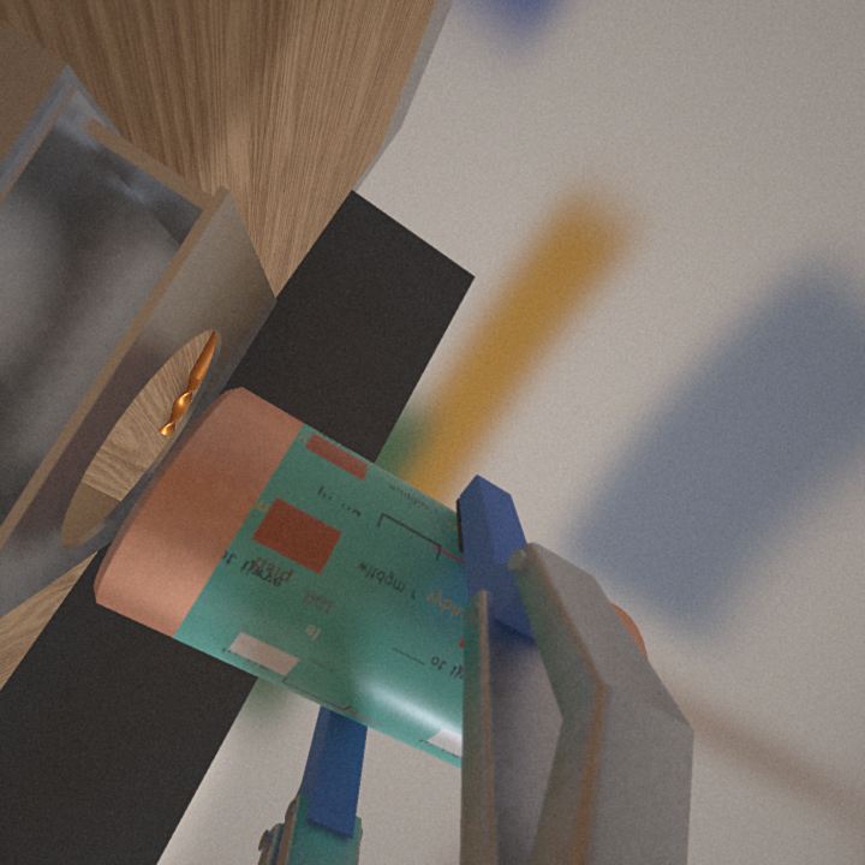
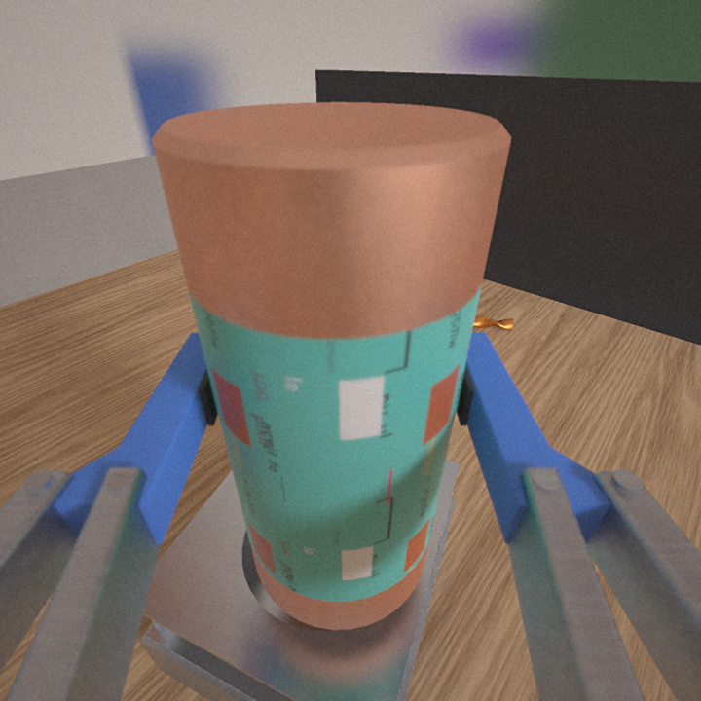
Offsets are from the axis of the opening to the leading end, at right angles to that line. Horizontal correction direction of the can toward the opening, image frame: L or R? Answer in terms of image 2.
L
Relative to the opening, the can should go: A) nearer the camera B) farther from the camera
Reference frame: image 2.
B
